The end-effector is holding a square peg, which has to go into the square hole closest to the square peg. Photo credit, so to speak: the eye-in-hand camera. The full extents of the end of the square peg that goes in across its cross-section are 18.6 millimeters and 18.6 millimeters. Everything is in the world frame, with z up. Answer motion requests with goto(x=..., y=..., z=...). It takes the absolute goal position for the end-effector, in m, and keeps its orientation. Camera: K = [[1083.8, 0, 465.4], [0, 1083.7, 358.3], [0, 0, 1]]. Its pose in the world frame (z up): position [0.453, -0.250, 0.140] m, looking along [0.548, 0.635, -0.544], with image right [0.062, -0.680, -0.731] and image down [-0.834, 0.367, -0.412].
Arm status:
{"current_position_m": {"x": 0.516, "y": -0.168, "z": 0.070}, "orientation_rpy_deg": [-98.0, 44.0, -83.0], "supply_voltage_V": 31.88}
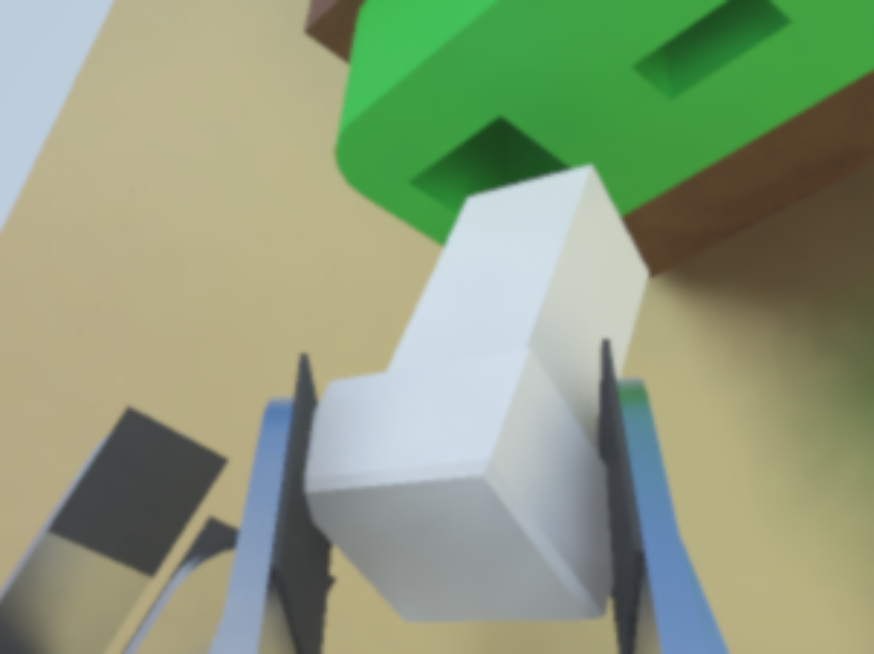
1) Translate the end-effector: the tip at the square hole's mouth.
goto(x=0.531, y=-0.158, z=0.072)

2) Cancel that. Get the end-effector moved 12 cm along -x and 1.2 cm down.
goto(x=0.396, y=-0.168, z=0.058)
